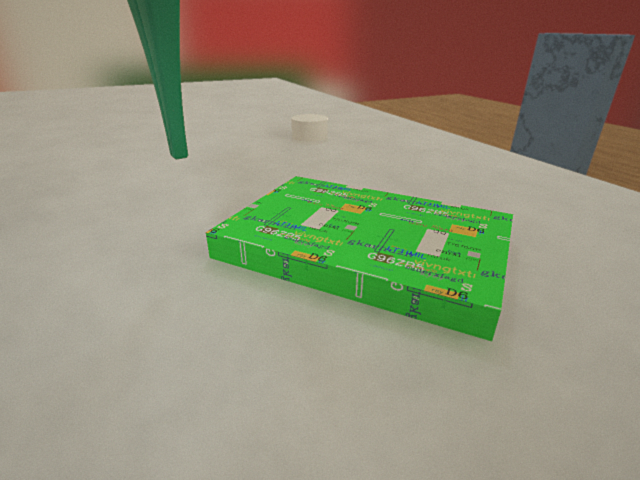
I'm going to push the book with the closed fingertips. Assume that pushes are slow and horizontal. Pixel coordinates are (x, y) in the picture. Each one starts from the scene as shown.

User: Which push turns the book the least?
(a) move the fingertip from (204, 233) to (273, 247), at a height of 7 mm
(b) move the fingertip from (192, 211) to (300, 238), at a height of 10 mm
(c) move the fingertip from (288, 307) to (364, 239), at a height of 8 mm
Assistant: (c)

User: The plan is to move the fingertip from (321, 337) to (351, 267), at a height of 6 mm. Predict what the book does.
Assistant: It slides along with almost no turn.

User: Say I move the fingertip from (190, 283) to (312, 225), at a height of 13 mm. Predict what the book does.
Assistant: It slides, and turns clockwise by about 20° (seen from above).
